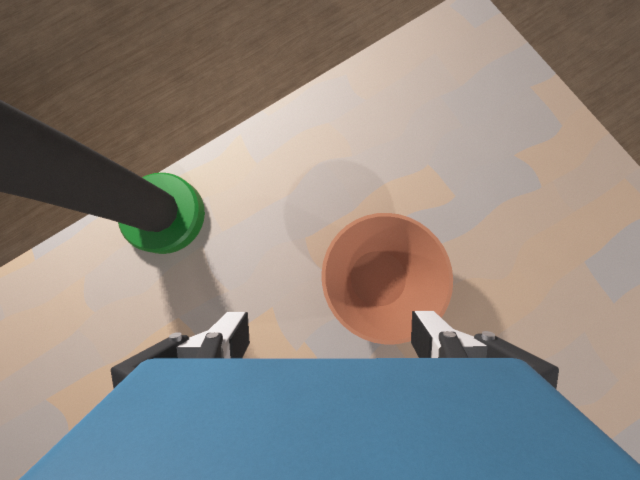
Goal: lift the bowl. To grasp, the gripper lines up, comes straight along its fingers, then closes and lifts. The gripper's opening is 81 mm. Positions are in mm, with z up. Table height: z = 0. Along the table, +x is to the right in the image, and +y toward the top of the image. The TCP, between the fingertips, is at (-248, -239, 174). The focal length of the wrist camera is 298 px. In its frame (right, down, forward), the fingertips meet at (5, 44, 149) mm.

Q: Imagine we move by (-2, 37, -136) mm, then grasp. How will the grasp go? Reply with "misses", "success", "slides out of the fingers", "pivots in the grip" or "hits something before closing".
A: pivots in the grip

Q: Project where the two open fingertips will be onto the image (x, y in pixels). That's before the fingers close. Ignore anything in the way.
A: (285, 271) and (368, 270)

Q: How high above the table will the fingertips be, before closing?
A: 39 mm

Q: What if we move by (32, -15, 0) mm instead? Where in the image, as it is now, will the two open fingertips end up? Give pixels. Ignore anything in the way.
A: (312, 360) and (479, 359)

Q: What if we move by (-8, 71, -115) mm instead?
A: (276, 232) and (364, 231)

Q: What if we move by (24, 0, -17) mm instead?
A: (299, 324) and (446, 323)

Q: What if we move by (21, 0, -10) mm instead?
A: (292, 325) and (446, 324)
